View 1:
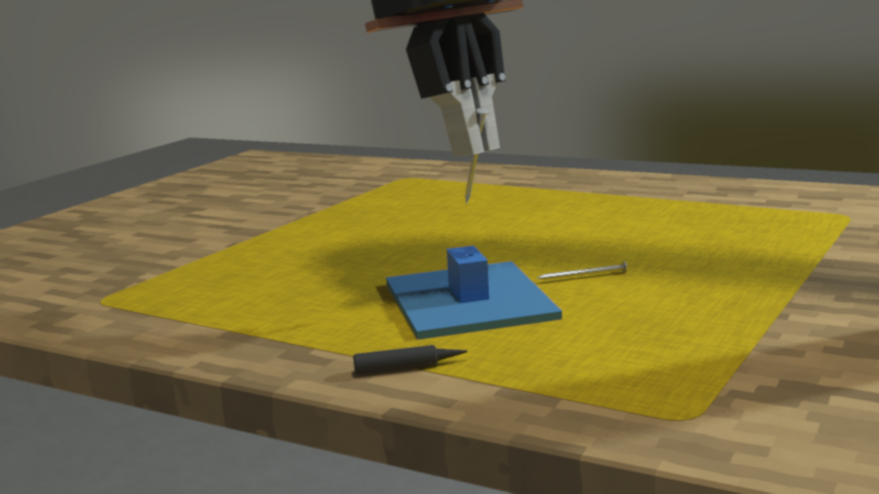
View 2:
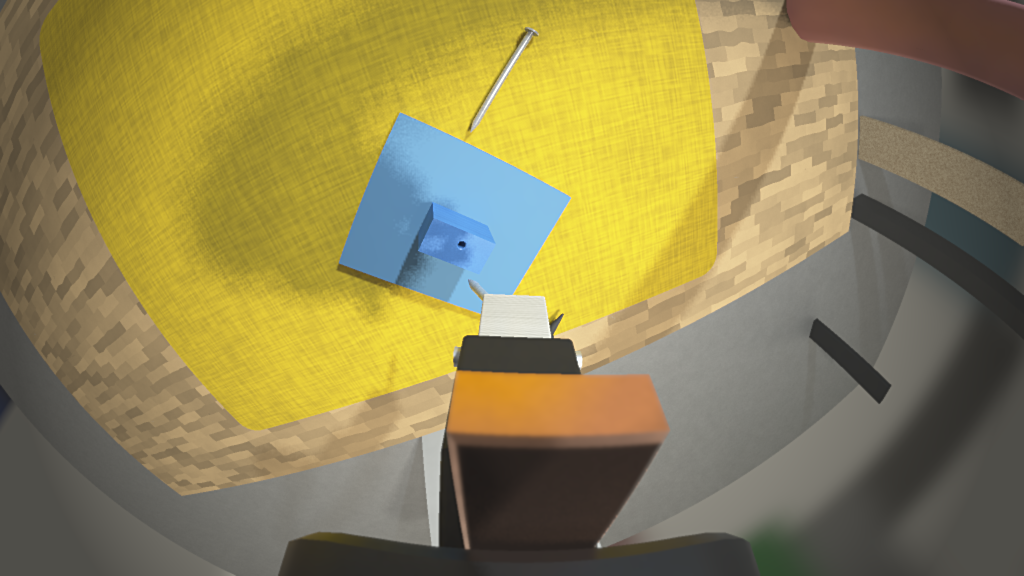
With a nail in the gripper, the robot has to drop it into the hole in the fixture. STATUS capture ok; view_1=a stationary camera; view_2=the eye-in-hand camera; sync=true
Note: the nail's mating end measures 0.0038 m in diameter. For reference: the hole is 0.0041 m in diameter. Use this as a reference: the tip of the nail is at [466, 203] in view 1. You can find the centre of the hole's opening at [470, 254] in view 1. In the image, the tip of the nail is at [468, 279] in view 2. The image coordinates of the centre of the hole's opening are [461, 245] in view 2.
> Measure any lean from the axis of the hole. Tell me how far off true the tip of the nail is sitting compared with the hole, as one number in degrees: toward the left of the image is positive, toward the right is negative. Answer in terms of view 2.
17°
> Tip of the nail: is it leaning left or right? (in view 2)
Left.
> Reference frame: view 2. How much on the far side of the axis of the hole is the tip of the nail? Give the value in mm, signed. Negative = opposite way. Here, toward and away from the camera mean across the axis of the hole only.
0.4
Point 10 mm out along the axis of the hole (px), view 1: [469, 240]
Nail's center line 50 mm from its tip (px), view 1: [478, 133]
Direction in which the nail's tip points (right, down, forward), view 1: [-0.15, 0.86, 0.48]
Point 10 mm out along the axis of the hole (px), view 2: [463, 253]
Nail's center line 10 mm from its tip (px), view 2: [478, 289]
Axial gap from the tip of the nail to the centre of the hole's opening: 35.1 mm
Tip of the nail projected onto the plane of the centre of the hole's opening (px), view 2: [460, 246]
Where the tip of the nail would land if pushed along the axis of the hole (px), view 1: [468, 254]
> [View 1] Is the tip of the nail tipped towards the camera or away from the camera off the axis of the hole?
Away
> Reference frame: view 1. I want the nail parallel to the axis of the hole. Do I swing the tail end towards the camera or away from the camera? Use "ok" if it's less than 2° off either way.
Away
